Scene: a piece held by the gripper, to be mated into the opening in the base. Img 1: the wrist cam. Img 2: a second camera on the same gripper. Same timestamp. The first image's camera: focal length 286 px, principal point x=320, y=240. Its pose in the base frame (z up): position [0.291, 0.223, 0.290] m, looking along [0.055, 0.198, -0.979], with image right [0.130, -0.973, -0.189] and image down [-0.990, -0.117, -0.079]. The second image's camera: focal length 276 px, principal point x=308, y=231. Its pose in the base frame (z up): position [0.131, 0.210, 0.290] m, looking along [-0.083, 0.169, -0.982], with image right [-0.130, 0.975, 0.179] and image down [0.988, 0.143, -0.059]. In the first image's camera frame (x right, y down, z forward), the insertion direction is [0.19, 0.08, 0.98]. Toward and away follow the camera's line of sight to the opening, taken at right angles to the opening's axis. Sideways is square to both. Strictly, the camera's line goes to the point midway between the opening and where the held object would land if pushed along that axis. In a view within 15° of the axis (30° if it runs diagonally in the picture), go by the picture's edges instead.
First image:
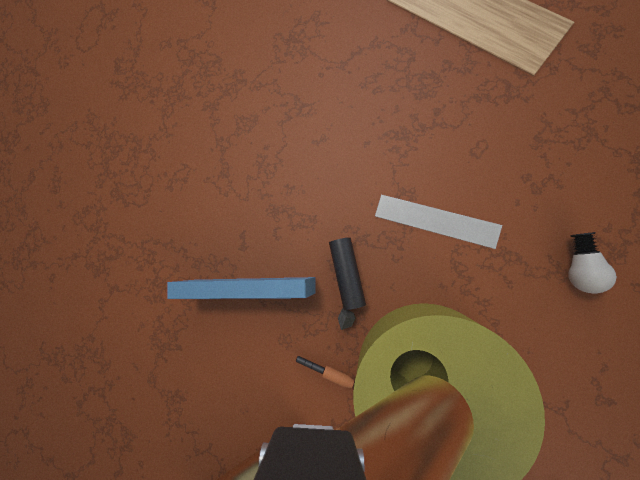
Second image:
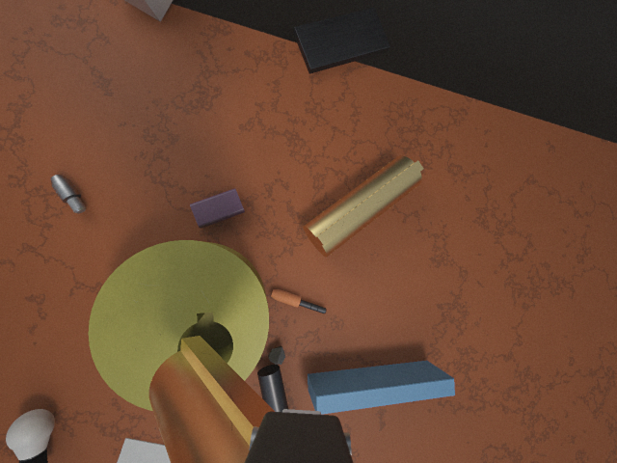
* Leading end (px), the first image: x=435, y=413
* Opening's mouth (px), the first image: x=418, y=378
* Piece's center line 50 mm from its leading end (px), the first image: x=397, y=453
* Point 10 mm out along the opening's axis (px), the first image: x=420, y=384
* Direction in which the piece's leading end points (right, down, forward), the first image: [0.63, 0.13, 0.77]
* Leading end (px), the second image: x=186, y=381
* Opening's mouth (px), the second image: x=205, y=348
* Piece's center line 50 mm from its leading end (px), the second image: x=218, y=431
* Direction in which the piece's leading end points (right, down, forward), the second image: [-0.62, -0.02, 0.78]
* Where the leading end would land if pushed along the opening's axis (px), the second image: x=204, y=349
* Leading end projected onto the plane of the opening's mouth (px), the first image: x=420, y=377

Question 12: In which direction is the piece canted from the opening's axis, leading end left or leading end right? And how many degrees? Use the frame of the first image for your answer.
Right, 25 degrees

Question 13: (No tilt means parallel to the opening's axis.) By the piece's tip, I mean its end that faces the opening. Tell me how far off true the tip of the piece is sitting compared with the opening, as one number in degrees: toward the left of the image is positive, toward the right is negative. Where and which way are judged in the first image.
-25°

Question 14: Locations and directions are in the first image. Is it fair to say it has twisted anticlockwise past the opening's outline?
No

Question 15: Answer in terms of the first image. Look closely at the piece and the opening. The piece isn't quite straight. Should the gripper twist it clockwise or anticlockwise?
anticlockwise

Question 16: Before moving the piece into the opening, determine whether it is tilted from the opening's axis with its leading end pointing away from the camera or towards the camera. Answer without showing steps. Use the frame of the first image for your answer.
Away

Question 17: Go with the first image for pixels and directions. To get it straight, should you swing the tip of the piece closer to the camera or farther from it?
closer

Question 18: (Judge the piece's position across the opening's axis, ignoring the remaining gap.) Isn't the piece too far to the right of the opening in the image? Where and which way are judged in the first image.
Yes

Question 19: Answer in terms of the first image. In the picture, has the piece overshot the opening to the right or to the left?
It has overshot to the right.
